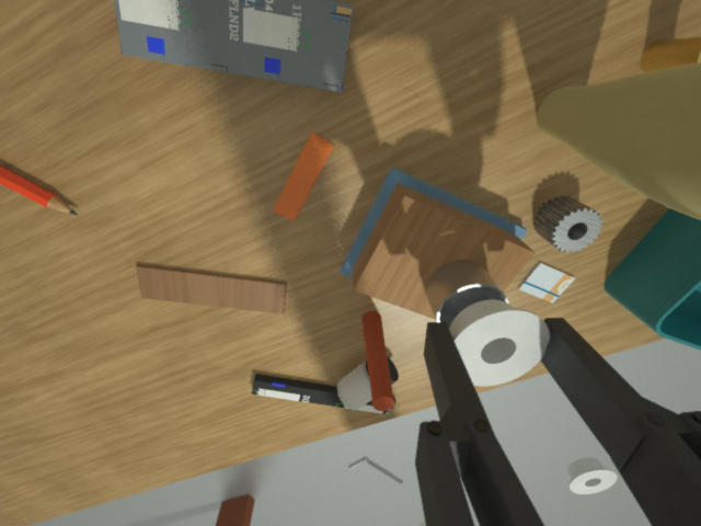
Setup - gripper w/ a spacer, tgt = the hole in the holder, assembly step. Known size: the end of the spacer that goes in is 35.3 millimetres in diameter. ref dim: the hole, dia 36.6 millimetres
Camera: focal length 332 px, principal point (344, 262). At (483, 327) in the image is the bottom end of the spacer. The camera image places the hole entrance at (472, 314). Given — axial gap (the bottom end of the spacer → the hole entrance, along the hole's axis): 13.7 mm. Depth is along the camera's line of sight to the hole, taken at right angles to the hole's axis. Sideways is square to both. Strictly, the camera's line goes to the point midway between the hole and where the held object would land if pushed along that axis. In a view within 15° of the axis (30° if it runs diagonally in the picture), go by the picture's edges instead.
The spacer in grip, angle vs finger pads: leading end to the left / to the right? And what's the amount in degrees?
left, 3 degrees

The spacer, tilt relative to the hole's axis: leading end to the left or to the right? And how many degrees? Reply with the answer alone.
left, 3 degrees

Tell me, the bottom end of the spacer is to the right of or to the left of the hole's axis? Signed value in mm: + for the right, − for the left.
1.2

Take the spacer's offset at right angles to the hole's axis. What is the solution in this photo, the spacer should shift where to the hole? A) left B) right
A

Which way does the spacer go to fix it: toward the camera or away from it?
Away from the camera, 1.8 mm.

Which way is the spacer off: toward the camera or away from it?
Toward the camera, 1.8 mm.

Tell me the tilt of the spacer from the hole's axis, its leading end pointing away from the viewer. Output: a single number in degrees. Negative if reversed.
-2
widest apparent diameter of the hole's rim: 69 px
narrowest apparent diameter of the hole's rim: 50 px
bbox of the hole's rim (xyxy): [439, 286, 506, 339]
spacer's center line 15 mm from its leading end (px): (497, 349)
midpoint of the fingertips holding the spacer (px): (491, 337)
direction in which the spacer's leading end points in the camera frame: [-0.07, -0.50, 0.87]
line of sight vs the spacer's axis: 48 degrees
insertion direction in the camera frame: [-0.02, -0.49, 0.87]
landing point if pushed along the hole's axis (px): (473, 311)
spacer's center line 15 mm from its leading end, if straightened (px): (495, 349)
